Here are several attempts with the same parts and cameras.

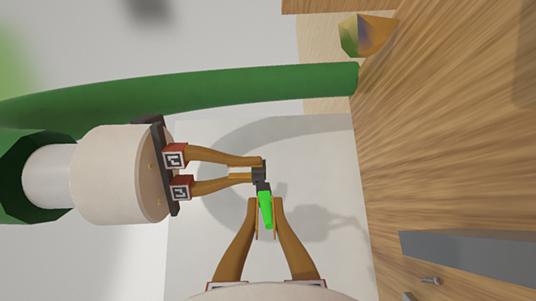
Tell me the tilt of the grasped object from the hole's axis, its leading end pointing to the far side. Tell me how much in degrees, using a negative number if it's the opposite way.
1
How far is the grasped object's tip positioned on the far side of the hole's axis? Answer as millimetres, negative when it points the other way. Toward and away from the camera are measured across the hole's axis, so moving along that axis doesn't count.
-4.2
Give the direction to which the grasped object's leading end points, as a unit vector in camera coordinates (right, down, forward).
[-0.11, -0.40, 0.91]

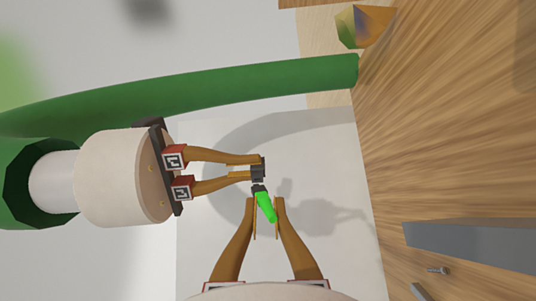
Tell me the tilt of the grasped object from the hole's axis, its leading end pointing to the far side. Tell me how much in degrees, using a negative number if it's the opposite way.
11
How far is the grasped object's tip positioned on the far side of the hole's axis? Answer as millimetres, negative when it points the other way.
0.2
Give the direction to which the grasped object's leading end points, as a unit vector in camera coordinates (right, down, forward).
[-0.25, -0.25, 0.93]

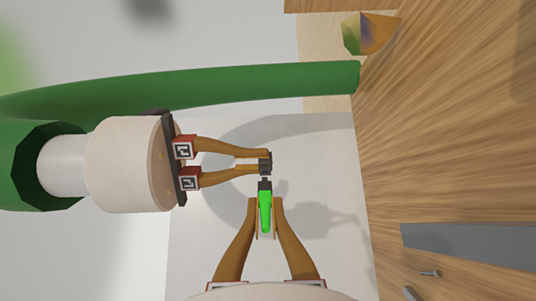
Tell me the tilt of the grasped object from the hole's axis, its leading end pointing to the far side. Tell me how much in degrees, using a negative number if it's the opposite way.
-6
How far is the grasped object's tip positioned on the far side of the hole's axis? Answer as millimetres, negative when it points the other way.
-2.4
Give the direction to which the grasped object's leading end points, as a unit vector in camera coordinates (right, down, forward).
[-0.03, -0.50, 0.87]

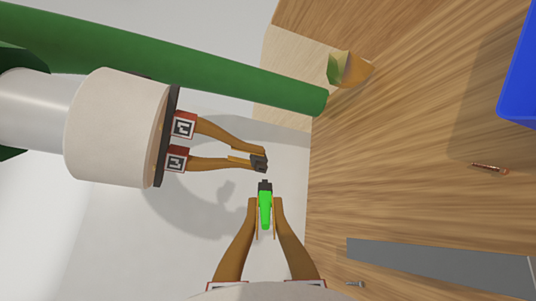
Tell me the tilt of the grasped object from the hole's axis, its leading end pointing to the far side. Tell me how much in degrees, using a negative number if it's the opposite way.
3
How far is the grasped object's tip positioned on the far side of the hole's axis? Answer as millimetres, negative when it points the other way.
0.0
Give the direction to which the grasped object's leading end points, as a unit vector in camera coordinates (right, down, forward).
[-0.02, -0.41, 0.91]

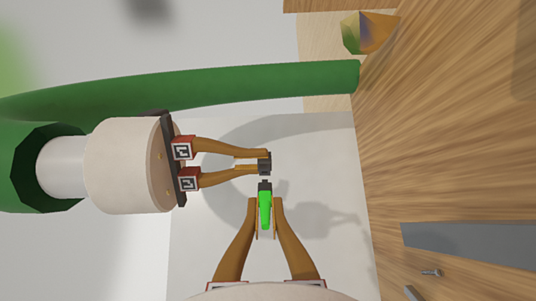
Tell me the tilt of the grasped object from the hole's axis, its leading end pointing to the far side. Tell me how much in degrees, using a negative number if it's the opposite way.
0
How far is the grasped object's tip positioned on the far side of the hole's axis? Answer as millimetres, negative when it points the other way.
0.0
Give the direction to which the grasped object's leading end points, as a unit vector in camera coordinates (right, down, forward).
[-0.02, -0.41, 0.91]

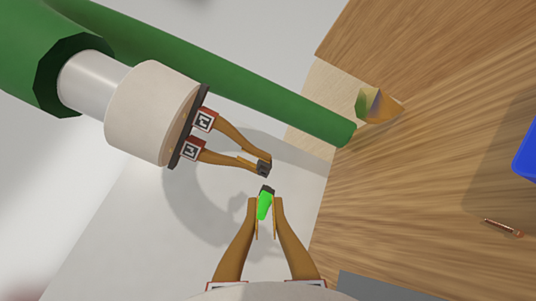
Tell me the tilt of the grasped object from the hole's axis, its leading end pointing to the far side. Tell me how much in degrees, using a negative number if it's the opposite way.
9
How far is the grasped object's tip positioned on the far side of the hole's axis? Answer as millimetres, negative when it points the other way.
-1.8
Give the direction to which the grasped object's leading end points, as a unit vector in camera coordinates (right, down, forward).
[0.09, -0.17, 0.98]

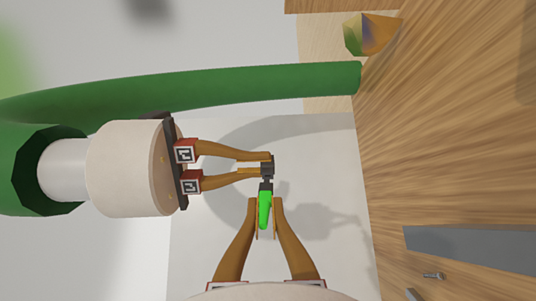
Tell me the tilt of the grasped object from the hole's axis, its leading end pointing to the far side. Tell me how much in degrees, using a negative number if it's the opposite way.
1
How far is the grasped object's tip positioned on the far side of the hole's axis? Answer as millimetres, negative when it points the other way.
-2.0
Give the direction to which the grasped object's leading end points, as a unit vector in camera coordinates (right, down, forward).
[0.04, -0.41, 0.91]

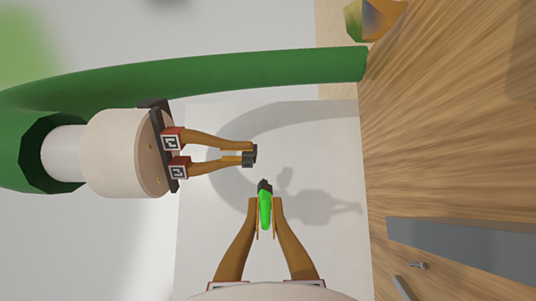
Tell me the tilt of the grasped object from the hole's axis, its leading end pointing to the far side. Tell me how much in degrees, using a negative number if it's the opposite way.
5
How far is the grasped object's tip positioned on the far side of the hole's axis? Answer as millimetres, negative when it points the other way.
-3.1
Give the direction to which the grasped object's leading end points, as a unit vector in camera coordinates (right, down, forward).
[-0.02, -0.41, 0.91]
